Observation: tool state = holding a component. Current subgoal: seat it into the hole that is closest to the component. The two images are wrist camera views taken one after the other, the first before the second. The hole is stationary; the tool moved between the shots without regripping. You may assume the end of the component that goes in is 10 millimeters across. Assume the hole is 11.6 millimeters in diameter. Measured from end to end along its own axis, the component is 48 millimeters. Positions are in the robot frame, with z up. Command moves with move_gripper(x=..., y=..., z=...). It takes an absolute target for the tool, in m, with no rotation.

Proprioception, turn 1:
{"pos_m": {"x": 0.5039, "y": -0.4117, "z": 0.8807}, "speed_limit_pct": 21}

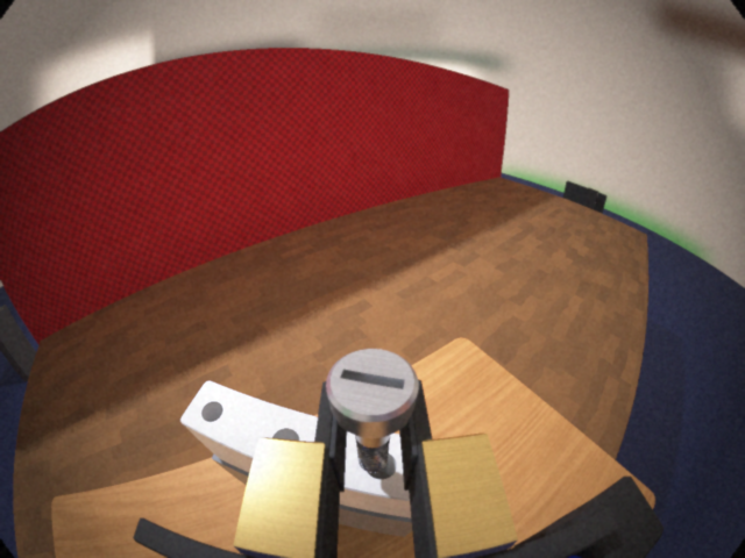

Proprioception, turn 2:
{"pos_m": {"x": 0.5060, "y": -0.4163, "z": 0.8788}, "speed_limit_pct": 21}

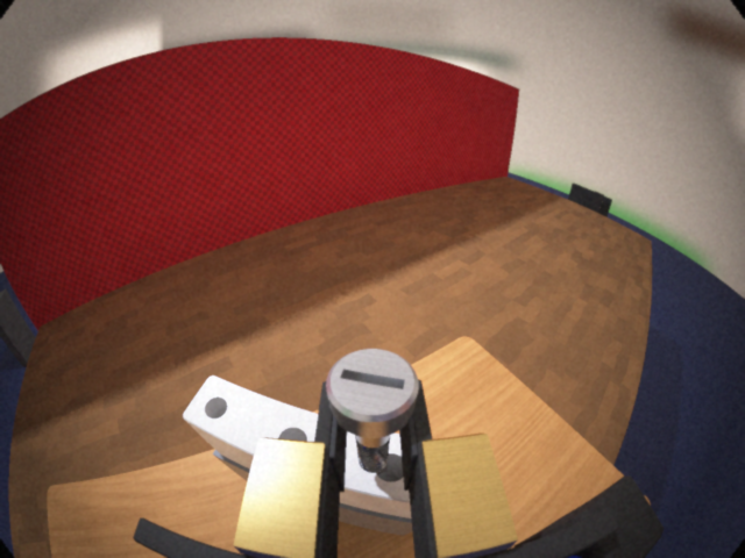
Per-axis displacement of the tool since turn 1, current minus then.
{"x": 0.0021, "y": -0.0046, "z": -0.0019}

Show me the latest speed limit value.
21%

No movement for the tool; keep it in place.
move_gripper(x=0.5060, y=-0.4163, z=0.8788)
